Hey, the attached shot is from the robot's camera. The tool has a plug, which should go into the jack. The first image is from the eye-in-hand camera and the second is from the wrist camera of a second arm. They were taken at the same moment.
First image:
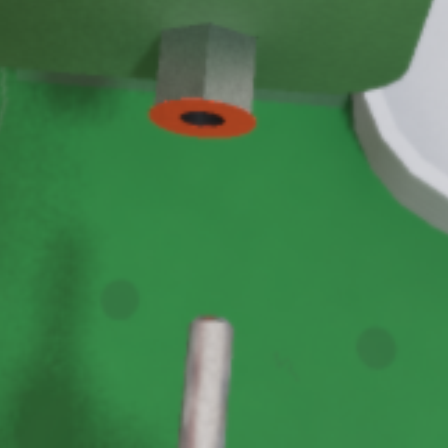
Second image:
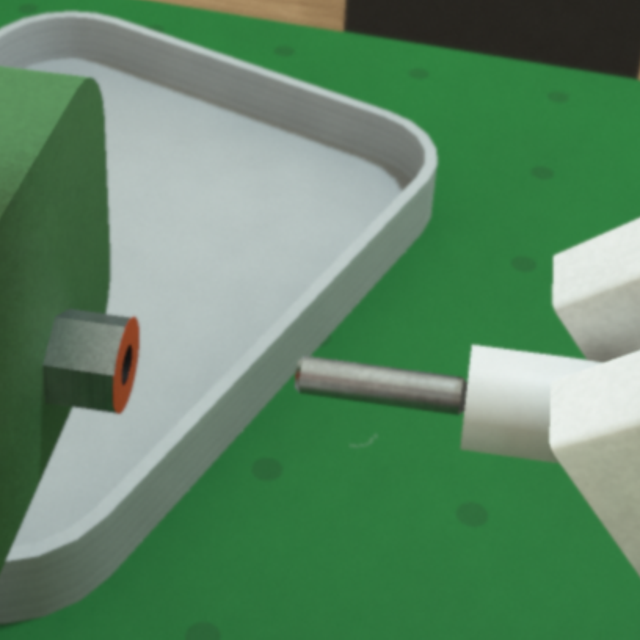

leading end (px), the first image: (211,319)
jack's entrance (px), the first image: (202,118)
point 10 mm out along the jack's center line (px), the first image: (193,225)
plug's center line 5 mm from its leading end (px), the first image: (206,381)
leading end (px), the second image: (296,374)
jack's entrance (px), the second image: (126,365)
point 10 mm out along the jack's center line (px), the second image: (219,378)
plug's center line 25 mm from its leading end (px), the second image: (533,406)
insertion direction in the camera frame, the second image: [-0.99, -0.13, 0.10]
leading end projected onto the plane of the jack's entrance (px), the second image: (132,350)
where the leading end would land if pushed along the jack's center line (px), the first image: (226,120)

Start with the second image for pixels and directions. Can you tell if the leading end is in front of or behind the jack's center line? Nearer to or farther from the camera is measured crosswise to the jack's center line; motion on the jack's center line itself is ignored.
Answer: behind

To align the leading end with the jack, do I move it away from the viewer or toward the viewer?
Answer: toward

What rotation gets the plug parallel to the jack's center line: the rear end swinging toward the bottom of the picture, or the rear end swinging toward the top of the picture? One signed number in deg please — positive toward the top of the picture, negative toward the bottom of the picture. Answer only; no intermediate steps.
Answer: 0

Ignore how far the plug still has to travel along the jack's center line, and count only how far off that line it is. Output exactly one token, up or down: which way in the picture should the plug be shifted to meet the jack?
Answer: down

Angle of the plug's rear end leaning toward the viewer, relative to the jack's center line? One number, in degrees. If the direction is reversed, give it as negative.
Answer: 2

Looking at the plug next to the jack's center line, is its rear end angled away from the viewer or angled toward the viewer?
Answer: toward
